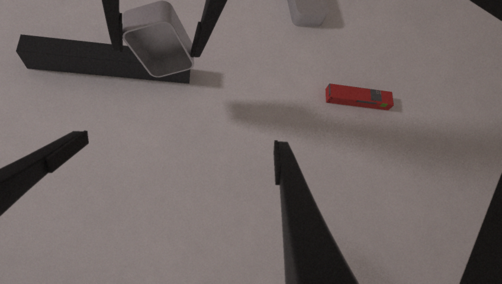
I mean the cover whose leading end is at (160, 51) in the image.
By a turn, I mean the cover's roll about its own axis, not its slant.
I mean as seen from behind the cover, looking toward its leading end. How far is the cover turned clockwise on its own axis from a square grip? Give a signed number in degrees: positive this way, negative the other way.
+29
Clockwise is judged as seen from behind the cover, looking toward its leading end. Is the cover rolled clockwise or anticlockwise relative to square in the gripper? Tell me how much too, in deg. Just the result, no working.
29° clockwise
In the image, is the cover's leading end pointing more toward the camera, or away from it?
toward
